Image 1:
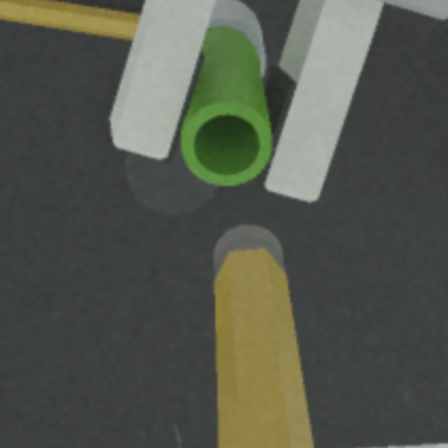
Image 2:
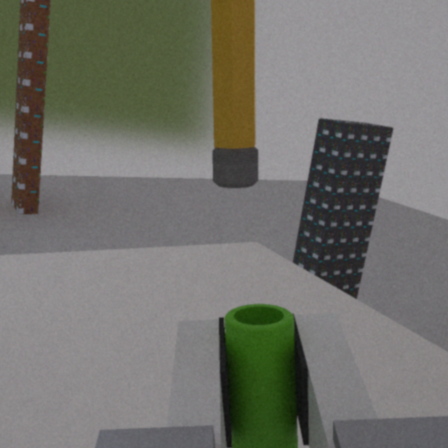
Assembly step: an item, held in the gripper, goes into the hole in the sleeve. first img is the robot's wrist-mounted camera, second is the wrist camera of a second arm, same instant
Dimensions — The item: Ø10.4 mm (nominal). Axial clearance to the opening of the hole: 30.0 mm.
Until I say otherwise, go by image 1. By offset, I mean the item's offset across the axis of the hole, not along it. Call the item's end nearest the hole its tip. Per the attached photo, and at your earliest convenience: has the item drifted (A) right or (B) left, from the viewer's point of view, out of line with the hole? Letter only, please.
A
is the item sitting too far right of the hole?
yes
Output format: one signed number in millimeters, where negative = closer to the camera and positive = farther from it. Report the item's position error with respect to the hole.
5
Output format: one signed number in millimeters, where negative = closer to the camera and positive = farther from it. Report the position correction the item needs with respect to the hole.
-5
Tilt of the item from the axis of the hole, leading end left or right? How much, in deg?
0 degrees
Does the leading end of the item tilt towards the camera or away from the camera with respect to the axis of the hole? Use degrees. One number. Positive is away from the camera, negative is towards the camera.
5
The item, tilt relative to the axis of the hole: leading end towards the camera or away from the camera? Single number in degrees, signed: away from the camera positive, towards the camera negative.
5
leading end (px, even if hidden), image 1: [248, 253]
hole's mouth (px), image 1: [226, 145]
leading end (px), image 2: [235, 184]
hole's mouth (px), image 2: [258, 315]
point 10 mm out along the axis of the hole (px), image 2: [256, 273]
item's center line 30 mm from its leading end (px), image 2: [234, 49]
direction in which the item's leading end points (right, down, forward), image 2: [0.03, 0.98, 0.22]
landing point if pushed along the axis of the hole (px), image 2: [241, 309]
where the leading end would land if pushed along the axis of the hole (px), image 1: [239, 171]
